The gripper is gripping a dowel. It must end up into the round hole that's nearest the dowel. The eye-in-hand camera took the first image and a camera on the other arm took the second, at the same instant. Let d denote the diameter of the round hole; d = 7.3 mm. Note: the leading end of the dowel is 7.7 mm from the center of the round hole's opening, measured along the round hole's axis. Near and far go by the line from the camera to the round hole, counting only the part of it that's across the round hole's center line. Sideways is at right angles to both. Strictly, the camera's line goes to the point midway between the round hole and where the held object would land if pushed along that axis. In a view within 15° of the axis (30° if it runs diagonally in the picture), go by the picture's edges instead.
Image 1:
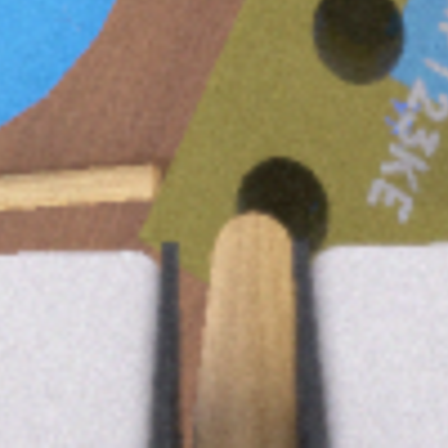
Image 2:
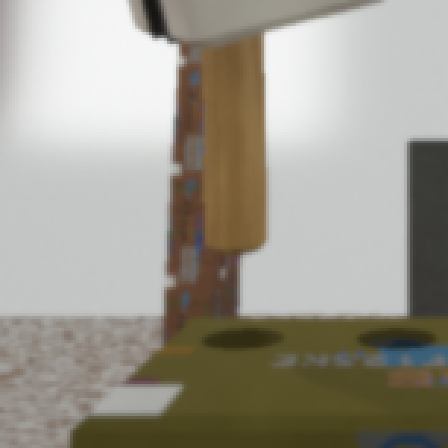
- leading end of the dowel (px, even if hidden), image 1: [254, 255]
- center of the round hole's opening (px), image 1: [282, 211]
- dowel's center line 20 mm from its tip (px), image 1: [247, 425]
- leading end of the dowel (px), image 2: [236, 248]
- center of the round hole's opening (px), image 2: [242, 338]
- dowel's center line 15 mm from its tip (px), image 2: [234, 85]
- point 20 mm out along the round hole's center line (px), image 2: [249, 113]
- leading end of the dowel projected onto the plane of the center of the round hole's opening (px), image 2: [234, 336]
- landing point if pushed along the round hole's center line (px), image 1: [267, 218]

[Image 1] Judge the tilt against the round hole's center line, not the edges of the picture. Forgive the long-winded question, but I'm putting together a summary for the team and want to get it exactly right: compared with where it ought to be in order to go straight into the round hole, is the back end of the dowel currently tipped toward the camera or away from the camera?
Away

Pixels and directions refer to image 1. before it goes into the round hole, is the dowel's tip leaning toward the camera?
yes

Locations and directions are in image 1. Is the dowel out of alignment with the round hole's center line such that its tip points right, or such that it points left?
left

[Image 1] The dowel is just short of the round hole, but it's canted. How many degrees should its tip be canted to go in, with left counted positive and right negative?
-7.5°

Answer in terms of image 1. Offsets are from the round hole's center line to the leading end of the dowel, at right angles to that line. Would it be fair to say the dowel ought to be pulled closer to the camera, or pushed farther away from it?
pulled
